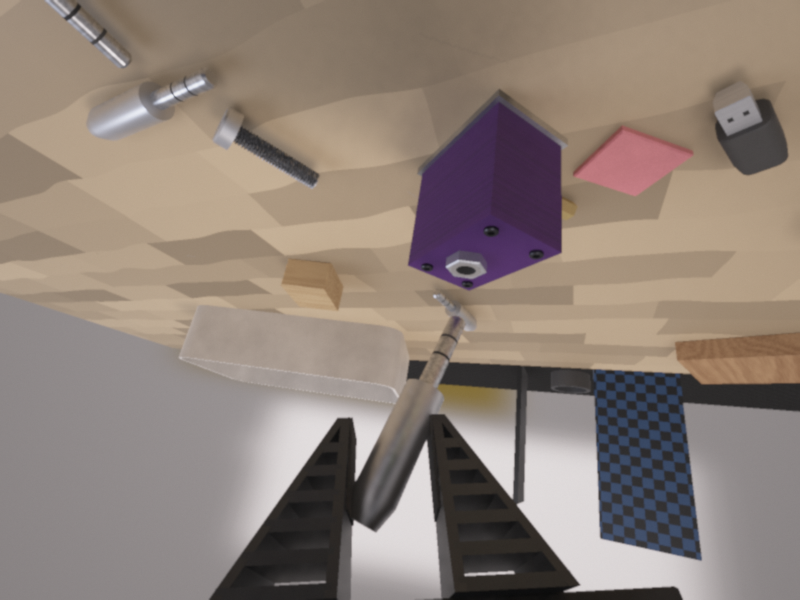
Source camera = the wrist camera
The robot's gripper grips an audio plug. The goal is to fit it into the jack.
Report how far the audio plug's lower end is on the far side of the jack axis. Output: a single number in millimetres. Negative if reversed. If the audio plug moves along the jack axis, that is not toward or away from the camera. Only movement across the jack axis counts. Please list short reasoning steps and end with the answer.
Leading end at (458, 319), jack at (465, 270)
Gap along the axis ≈ 15.0 mm
Pushed straight in, it lands at (462, 282)
Its miss has a component of 12.1 px away from the camera
Scale that way ≈ 1.21 px/mm
Offset = 12.1 / 1.21 = 10.0 mm
So: 10.0

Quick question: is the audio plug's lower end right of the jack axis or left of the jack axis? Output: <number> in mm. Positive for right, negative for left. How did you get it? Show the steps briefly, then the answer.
Leading end at (458, 319), jack at (465, 270)
Gap along the axis ≈ 15.0 mm
Pushed straight in, it lands at (462, 282)
Its miss has a component of 2.7 px left
Scale that way ≈ 2.78 px/mm
Offset = 2.7 / 2.78 = 1.0 mm
So: -1.0

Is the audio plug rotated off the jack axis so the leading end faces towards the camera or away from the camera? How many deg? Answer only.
away, 15°

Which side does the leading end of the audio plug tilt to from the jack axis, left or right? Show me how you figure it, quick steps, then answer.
Leading end at (458, 319)
50 mm back along its center line: (397, 449)
If it were straight, that would be at (443, 468)
The difference has a component of 45.9 px left
At about 3.3 px/mm, that's 45.9 / 3.3 = 13.9 mm
Its tail end leans asin(13.9 / 50) = 16° that way, so its leading end points right
So: right

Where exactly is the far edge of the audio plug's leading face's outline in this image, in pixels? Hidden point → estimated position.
(457, 322)

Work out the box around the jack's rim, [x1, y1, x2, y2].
[456, 265, 475, 274]

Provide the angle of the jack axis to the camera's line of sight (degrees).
63°

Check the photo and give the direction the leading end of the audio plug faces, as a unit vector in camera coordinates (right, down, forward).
[0.44, -0.74, 0.52]

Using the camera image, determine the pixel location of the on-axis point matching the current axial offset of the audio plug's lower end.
(462, 310)
